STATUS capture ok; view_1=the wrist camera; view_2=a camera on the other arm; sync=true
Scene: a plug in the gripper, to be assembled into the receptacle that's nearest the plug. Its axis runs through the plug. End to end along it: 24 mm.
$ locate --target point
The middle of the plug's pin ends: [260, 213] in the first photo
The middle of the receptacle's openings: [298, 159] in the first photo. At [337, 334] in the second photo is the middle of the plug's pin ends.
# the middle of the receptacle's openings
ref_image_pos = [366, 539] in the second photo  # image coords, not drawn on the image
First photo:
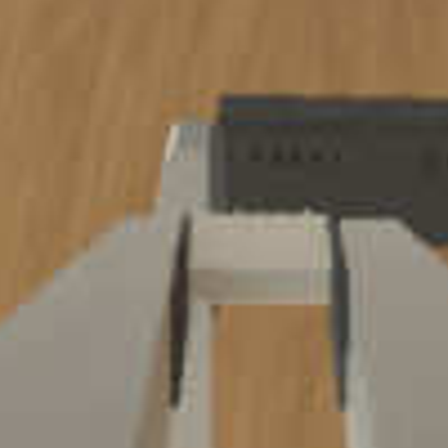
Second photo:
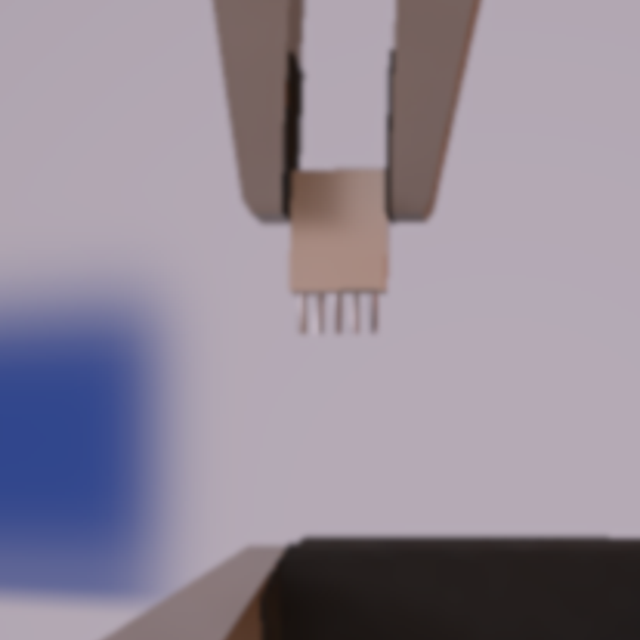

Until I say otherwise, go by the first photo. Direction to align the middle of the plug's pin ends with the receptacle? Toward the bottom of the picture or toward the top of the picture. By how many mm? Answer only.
1.6 mm down

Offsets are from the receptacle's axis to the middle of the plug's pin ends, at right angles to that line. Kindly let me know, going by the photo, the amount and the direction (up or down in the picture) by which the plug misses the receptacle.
Up, 1.6 mm

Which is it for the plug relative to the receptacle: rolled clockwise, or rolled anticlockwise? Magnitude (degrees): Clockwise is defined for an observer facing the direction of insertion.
0 deg

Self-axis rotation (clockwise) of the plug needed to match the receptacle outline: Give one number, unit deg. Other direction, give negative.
0

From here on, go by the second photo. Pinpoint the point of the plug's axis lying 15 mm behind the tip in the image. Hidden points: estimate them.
[339, 230]

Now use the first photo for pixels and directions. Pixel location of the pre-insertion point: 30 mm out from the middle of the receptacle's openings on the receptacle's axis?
[300, 230]

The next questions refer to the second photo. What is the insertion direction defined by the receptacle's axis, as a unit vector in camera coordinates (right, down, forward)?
[0.00, 0.99, 0.10]

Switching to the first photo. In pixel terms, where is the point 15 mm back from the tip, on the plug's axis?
[260, 256]

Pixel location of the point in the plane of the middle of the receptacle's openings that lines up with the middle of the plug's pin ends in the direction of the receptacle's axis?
[264, 147]

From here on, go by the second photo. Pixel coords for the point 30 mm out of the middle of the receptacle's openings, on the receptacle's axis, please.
[366, 327]

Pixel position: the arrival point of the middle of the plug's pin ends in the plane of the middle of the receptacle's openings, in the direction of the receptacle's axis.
[337, 538]

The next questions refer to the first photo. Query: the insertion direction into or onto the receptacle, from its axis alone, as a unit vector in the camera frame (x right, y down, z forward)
[0.01, -0.27, 0.96]

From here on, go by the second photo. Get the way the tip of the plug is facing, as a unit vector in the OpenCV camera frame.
[-0.02, 0.99, 0.10]

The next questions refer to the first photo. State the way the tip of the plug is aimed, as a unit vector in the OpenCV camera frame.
[0.00, -0.27, 0.96]

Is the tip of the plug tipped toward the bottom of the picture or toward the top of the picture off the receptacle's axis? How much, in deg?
0 deg
